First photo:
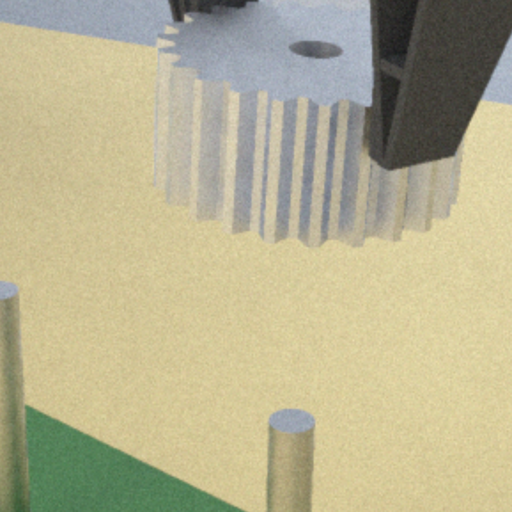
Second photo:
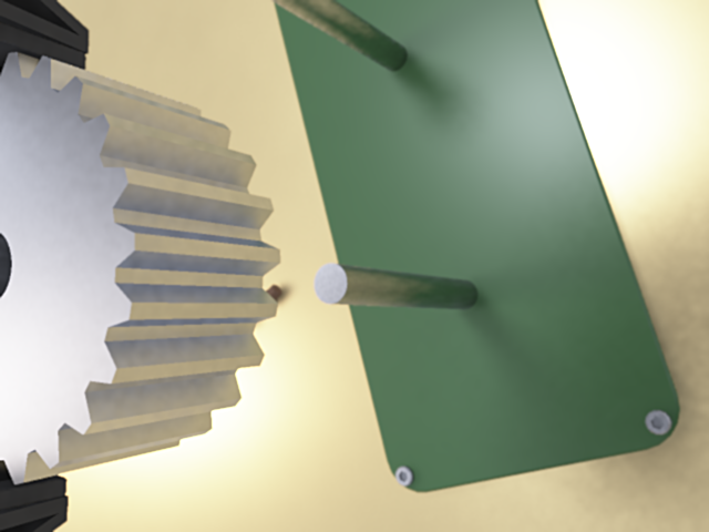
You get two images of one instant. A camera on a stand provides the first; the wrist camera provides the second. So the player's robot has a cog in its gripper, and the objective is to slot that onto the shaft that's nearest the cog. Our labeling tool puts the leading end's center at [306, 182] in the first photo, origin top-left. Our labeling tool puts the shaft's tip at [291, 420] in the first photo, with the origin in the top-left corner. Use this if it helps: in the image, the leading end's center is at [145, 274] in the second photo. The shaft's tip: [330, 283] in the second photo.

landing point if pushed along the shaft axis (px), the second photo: [332, 288]
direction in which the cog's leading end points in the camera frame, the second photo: [0.53, 0.04, 0.85]
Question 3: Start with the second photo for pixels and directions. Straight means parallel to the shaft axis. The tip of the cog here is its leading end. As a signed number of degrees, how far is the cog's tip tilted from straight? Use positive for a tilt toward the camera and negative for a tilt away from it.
-2°
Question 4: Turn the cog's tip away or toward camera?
toward
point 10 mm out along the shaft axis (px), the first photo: [293, 369]
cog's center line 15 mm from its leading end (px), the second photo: [46, 269]
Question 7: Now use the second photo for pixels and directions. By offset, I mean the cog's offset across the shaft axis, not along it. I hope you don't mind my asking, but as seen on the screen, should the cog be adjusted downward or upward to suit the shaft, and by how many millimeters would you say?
Upward, 1 mm
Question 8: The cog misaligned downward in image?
Yes
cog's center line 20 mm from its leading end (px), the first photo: [315, 60]
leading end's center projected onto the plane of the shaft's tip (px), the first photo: [297, 422]
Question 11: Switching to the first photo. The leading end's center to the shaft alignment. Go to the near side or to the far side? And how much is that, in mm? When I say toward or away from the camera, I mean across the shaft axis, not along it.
0 mm
